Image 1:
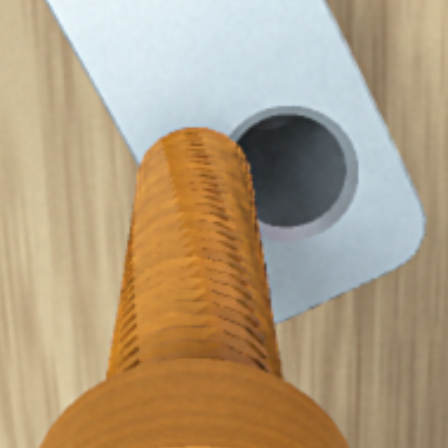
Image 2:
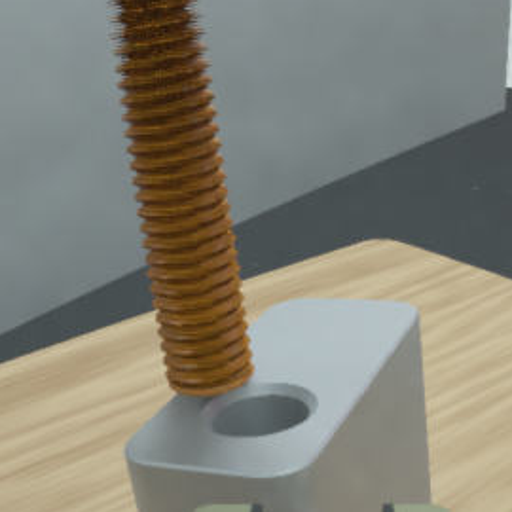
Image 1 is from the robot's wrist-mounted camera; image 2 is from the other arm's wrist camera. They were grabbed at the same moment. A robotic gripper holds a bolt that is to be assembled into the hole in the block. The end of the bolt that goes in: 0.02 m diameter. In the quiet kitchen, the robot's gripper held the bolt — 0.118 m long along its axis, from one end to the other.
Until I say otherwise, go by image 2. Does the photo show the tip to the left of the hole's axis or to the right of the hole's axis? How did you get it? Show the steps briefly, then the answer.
Tip at [211, 378], hole at [259, 408]
Gap along the axis ≈ 2.6 mm
Pushed straight in, it lands at [213, 388]
Its miss has a component of 42.1 px left
Scale that way ≈ 4.61 px/mm
Offset = 42.1 / 4.61 = 9.1 mm
Final answer: Left
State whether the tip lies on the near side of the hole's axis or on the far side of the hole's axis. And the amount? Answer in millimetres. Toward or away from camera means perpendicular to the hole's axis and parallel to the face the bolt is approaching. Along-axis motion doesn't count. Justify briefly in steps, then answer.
Image 2: tip at [211, 378], hole at [259, 408]
Image 1: tip at [194, 180], hole at [288, 174]
Let g be the gap along the axis, d the offset away from image 2's camera, and s the offset to the right in image 2
s ≈ -9.1 mm
In image 2 it looks 8.2 mm out along the axis: 0.9 g + 0.44 d + 0.01 s = 8.2
In image 1 it looks -3.2 mm out along the axis: 0.3 g - 0.71 d - 0.63 s = -3.2
Solving: g = 2.5 mm, d = 13.7 mm
Final answer: Far side, 13.7 mm
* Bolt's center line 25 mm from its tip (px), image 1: [194, 229]
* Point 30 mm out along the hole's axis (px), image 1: [303, 233]
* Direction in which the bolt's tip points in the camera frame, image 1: [0.00, -0.43, 0.90]
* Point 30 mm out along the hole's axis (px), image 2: [239, 273]
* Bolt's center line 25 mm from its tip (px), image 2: [193, 271]
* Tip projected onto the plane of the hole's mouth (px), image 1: [194, 175]
